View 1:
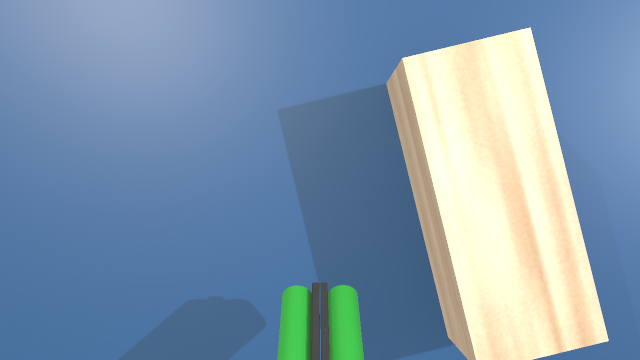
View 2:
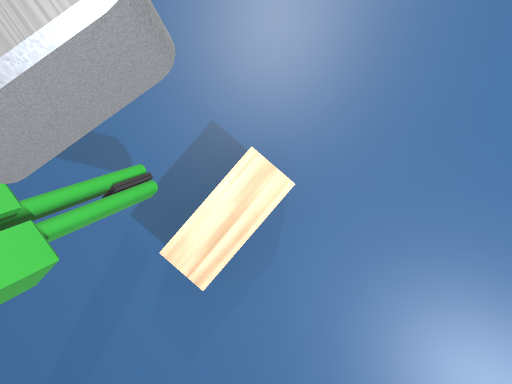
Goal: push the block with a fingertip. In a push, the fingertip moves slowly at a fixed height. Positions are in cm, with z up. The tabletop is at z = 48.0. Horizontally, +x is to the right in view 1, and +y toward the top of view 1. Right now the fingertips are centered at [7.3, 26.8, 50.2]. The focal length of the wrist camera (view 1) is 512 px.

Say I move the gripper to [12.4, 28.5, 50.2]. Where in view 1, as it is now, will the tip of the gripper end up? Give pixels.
[536, 226]

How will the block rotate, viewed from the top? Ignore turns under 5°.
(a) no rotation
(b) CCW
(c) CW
b
